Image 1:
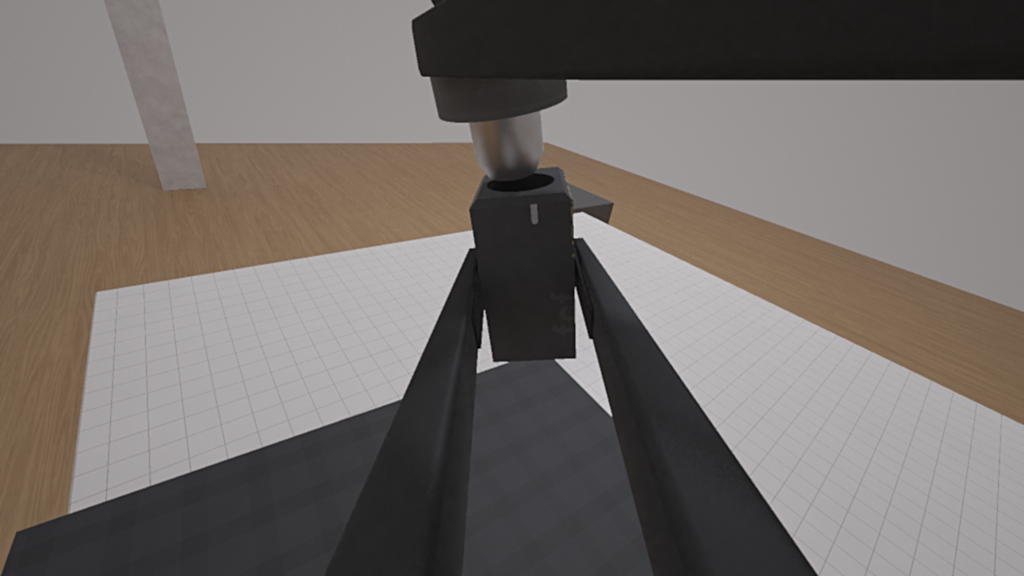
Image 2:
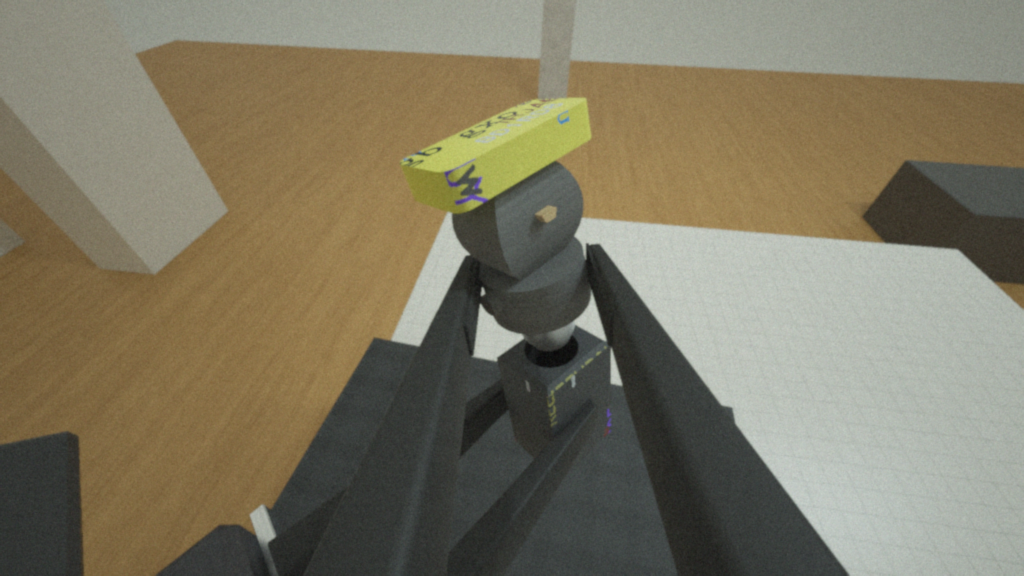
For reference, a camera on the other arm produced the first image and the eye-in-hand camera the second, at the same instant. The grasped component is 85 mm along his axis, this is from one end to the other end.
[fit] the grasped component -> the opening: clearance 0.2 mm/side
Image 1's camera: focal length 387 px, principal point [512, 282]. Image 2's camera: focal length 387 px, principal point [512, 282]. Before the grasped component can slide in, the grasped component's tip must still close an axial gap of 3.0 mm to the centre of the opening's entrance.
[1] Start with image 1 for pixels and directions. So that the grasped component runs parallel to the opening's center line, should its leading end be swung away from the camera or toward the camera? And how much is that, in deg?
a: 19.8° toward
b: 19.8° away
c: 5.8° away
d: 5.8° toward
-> d

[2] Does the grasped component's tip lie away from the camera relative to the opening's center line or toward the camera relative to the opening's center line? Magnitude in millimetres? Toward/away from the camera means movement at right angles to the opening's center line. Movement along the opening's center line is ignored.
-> 3 mm away

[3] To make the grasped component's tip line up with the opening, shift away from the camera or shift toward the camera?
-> toward

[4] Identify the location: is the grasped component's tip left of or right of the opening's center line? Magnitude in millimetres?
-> 2 mm left

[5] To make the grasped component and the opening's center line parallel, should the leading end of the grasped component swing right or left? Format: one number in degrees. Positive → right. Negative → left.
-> -3.0

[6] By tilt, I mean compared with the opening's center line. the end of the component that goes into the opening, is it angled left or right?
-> right
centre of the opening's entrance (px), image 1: [520, 181]
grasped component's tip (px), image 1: [512, 171]
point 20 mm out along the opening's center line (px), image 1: [514, 116]
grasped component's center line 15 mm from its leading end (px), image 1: [505, 124]
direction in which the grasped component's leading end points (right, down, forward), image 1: [0.14, 0.81, 0.57]
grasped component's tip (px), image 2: [550, 336]
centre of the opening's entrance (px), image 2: [551, 347]
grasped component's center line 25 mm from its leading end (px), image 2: [538, 290]
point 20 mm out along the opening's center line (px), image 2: [546, 309]
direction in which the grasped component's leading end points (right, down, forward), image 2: [0.25, 0.79, 0.57]
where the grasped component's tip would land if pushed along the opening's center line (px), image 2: [551, 341]
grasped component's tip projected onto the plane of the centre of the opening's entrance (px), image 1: [513, 180]

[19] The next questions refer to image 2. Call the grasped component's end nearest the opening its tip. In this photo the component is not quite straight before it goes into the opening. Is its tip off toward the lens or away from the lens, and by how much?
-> Away from the lens, 1.9°

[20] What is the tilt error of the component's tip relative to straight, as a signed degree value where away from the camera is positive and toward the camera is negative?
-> +1.9°
